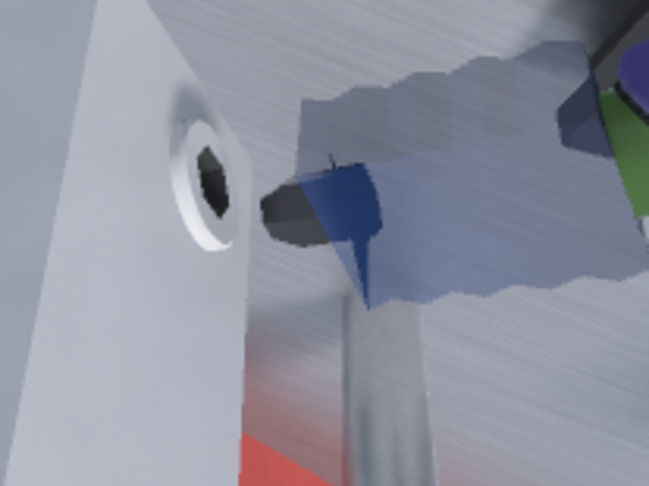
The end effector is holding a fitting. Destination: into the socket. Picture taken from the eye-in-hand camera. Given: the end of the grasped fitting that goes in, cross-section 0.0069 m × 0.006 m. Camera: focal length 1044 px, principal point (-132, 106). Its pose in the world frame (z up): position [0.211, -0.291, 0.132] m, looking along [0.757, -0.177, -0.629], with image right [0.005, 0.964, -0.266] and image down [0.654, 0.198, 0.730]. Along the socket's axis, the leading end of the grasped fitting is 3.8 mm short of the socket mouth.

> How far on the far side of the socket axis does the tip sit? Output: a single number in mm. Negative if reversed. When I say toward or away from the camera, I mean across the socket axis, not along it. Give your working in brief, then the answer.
Tip at (268, 216), socket at (213, 181)
Gap along the axis ≈ 3.8 mm
Pushed straight in, it lands at (229, 223)
Its miss has a component of 5.9 px further from the camera
Scale that way ≈ 3.72 px/mm
Offset = 5.9 / 3.72 = 1.6 mm
So: 1.6
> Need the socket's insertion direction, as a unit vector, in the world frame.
[0.61, -0.80, 0.00]
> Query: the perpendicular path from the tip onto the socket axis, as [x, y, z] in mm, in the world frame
[-3.1, -2.4, -2.1]
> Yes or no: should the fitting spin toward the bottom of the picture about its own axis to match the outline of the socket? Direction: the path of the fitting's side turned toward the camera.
yes
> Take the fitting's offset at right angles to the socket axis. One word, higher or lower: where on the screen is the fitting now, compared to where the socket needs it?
lower
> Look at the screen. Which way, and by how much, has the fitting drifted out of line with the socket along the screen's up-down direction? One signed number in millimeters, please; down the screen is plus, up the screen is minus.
+4.2 mm
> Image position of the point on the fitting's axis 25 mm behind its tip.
(578, 161)
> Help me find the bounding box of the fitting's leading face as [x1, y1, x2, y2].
[260, 195, 277, 237]
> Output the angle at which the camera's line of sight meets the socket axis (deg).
70°
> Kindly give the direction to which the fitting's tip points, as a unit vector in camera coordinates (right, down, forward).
[-0.76, 0.24, 0.60]
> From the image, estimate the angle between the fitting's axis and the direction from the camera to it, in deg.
72°
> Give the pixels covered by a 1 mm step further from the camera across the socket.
3.8
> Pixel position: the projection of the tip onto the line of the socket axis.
(252, 174)
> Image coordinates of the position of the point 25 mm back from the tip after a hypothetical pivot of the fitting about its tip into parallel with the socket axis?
(578, 161)
